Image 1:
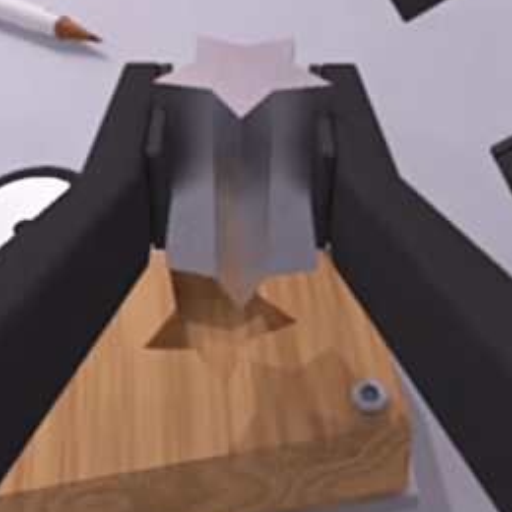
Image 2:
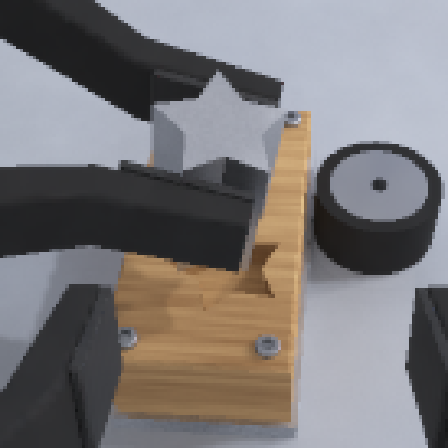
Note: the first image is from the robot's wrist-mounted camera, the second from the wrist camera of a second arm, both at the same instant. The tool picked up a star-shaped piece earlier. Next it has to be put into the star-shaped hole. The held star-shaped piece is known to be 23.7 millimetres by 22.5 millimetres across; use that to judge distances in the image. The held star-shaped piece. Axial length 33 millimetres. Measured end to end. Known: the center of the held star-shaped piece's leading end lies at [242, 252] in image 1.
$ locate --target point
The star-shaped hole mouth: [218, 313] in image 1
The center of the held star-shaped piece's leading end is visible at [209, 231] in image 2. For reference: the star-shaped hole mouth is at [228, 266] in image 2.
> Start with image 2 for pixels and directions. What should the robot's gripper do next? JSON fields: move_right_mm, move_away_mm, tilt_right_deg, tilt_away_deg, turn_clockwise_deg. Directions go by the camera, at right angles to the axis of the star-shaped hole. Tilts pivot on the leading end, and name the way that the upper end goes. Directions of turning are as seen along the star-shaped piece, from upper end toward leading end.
{"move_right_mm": 3.4, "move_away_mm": 5.8, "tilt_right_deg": -8, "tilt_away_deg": 10, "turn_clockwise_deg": -7}
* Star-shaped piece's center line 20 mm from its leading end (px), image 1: [243, 149]
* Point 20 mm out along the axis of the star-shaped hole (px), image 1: [201, 245]
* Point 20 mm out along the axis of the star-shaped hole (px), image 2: [222, 207]
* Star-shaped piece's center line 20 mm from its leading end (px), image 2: [216, 173]
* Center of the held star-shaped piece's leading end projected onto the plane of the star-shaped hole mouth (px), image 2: [216, 287]
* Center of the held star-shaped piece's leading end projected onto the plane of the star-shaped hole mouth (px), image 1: [255, 317]
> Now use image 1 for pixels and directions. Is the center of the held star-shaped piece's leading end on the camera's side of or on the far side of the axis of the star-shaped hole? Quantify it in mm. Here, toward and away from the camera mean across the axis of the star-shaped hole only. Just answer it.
3 mm to the camera's side
